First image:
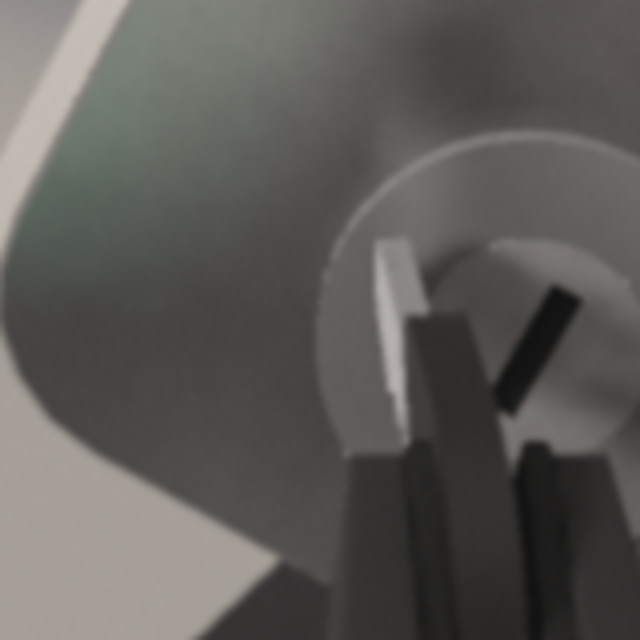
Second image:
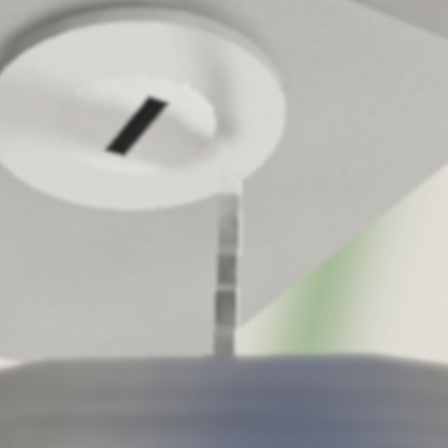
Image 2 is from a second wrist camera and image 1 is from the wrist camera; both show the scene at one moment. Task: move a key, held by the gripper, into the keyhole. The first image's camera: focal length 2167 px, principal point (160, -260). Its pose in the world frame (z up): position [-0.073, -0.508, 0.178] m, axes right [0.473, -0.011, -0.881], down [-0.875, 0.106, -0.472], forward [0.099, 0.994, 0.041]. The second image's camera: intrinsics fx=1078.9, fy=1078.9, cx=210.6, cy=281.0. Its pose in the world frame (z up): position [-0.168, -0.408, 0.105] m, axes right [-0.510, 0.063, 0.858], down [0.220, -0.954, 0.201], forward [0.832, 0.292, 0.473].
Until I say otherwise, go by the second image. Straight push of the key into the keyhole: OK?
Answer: Not yet. Swing the key's tail end 6° to the right and 3° away from the viewer, pivoting on its leading end. Turn it 32° clockwise, as seen from its tail end. Move the key 9 mm to the left and 6 mm toward the viewer. Then slide it straight in.
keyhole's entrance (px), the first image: (533, 350)
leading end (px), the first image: (391, 288)
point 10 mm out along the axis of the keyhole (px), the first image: (543, 416)
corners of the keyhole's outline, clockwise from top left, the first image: (552, 281), (584, 299), (514, 419), (482, 402)
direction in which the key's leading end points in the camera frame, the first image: [0.00, -0.16, 0.99]
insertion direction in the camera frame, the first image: [0.11, -0.12, 0.99]
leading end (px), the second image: (231, 179)
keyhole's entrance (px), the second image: (136, 126)
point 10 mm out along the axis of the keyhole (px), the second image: (139, 216)
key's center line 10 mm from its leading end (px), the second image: (228, 265)
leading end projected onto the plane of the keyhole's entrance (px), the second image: (229, 155)
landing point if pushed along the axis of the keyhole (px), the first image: (391, 272)
